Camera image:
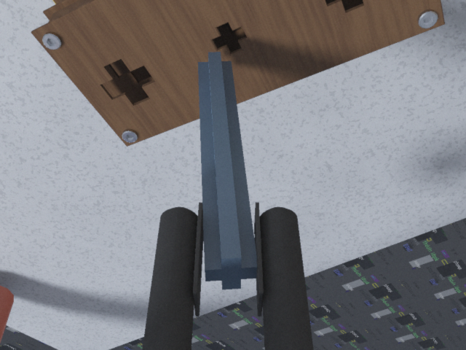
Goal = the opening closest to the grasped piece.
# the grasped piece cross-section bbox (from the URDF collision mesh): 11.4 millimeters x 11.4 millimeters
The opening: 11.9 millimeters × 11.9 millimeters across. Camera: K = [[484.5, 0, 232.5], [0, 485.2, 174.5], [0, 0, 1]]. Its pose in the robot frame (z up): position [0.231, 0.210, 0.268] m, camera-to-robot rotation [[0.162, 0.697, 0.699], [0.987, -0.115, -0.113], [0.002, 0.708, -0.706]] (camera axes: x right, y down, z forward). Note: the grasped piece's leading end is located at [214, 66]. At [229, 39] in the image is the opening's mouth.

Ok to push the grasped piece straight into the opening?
Not yet. Swing the grasped piece's rear end 3.8° left, pivoting on its tip. Turn it 25.4° counterclockwise, as seen from its rear end. Move the grasped piece 5.0 mm right and 2.3 mm closer to the camera. Then guide it straight in.

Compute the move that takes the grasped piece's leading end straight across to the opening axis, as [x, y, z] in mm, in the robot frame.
[-1.2, 5.3, 0.0]

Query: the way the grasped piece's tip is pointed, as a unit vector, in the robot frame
[0.02, -0.07, -1.00]

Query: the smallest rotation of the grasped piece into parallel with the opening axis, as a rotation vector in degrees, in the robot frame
[4, 1, 0]
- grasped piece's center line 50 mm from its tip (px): [222, 164]
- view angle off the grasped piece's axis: 30.8°
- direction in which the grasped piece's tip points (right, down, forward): [-0.07, -0.68, 0.73]
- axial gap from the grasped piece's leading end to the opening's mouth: 15.0 mm
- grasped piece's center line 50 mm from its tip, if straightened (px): [210, 168]
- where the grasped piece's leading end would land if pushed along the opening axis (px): [215, 44]
